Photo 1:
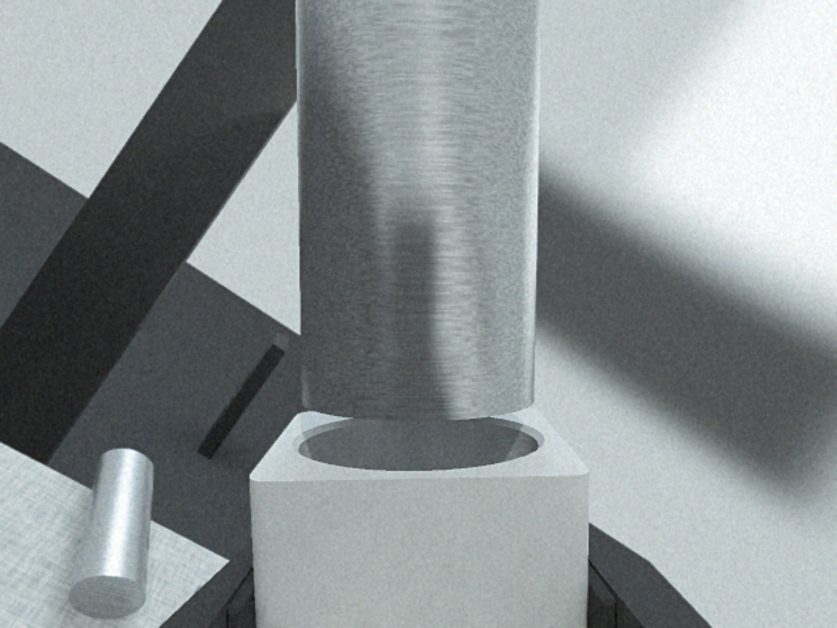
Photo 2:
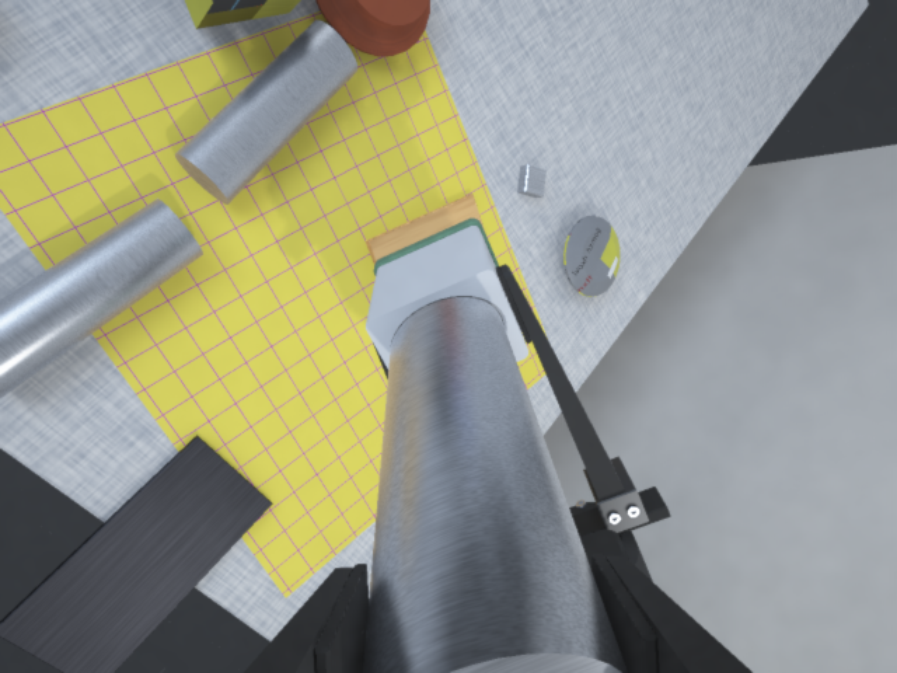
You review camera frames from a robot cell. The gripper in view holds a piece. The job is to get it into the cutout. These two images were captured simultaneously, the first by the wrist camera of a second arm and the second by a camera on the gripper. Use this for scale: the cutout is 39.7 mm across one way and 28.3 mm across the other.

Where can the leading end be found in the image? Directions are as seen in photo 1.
(418, 399)

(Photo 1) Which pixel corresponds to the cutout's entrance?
(418, 437)

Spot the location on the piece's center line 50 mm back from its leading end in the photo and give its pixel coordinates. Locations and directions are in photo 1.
(418, 98)

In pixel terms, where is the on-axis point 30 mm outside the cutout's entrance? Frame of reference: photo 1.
(415, 256)

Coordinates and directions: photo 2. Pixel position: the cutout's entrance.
(448, 340)

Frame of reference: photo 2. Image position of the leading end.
(446, 341)

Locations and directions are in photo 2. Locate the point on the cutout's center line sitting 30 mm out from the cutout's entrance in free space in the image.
(452, 383)

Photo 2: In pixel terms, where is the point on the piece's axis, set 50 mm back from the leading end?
(456, 422)

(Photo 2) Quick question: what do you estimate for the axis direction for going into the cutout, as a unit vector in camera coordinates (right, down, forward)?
[-0.04, -0.42, 0.91]

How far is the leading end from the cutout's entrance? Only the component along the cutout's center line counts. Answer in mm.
5.8 mm

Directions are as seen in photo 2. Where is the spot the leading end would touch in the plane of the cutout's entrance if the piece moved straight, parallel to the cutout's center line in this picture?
(445, 333)

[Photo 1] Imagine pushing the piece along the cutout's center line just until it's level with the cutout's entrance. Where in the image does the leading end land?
(419, 432)

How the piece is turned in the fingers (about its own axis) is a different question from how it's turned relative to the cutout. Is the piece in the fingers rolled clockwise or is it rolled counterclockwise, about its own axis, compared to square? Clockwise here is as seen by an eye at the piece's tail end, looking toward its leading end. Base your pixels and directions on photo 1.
counterclockwise

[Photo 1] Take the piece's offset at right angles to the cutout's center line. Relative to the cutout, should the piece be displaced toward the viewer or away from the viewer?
Toward the viewer

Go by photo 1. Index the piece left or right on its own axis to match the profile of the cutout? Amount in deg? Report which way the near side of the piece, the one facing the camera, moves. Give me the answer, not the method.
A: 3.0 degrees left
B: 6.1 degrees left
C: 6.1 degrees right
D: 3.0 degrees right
A
